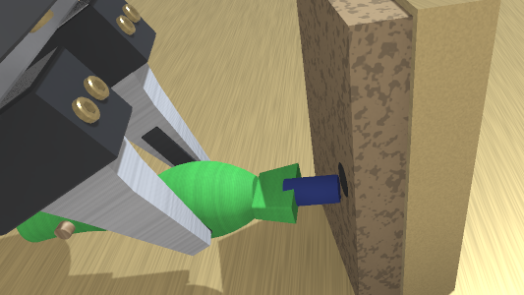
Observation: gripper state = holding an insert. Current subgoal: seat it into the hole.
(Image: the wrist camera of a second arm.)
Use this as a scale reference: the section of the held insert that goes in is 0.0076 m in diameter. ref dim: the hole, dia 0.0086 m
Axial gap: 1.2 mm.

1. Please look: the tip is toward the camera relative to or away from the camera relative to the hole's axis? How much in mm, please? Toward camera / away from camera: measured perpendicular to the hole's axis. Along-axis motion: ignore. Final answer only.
Away, 2 mm

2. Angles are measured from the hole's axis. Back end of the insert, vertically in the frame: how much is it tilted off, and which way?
7.4°, up

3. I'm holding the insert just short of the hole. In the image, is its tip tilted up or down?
Down

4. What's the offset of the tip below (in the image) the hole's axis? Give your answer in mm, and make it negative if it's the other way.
2

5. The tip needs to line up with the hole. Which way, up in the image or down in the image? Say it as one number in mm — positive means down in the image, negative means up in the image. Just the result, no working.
-2

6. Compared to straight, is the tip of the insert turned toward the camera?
Yes

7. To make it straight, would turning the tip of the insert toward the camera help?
No
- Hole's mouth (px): [343, 179]
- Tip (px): [339, 188]
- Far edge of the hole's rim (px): [340, 180]
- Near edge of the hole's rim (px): [346, 178]
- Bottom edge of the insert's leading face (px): [340, 202]
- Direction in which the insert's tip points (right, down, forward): [0.99, -0.09, -0.07]
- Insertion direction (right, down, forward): [0.96, -0.20, 0.21]
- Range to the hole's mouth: 12.2 cm
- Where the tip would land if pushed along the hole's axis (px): [343, 187]
